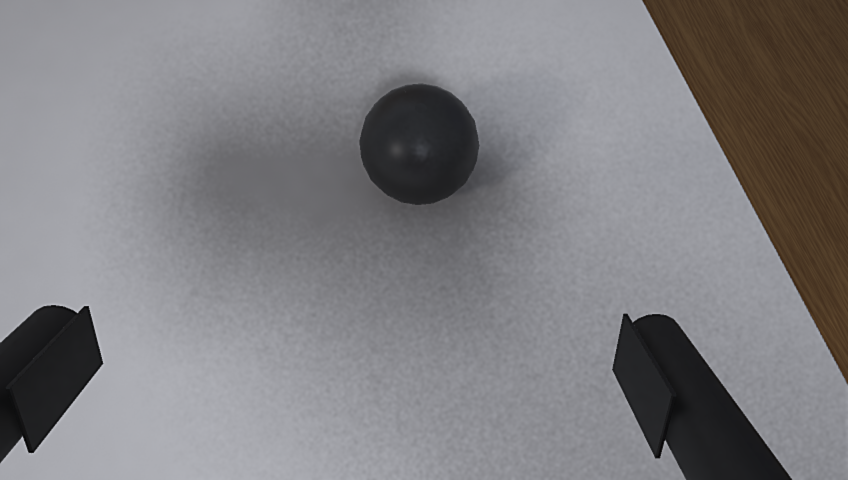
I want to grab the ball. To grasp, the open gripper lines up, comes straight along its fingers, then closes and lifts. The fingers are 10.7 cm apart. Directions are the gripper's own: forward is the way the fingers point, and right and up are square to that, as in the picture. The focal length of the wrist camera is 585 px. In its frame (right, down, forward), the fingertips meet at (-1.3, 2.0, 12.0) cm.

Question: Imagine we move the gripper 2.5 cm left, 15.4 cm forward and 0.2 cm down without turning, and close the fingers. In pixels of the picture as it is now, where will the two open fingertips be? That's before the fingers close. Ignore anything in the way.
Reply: (211, 137) and (453, 143)

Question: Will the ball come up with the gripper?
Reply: No

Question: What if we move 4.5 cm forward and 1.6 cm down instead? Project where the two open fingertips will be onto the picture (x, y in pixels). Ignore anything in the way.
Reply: (186, 291) and (559, 297)

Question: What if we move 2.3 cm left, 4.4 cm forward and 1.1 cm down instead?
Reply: (100, 277) and (483, 283)
